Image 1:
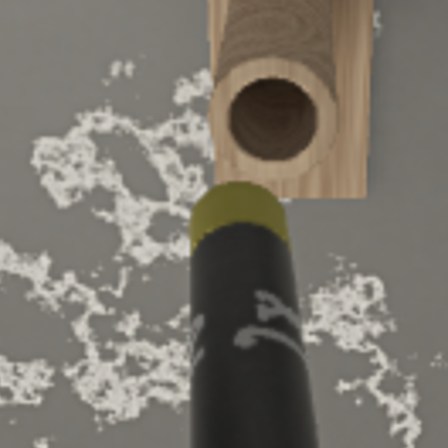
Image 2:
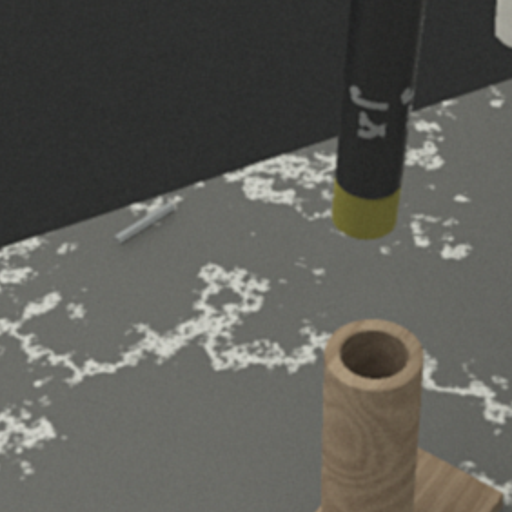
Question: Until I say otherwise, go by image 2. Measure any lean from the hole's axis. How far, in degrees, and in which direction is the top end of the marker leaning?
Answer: 3° to the right

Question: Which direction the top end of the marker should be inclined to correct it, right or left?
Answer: It should be inclined to the left.

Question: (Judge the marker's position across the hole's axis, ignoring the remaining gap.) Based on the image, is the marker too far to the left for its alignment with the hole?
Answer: Yes

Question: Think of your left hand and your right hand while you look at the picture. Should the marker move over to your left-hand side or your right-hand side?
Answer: It should move over to the right-hand side.

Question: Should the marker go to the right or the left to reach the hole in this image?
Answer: The right

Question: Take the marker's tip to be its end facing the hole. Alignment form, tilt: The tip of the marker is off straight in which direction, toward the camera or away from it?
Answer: The tip is off straight by 5° away from the camera.

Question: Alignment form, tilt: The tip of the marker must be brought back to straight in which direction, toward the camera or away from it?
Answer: The tip must be brought back 5° toward the camera.

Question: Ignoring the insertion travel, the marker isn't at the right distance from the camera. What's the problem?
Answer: It's too far from the camera.

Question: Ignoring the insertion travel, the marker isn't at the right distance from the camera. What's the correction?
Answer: Bring it closer to the camera.

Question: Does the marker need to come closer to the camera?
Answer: Yes.
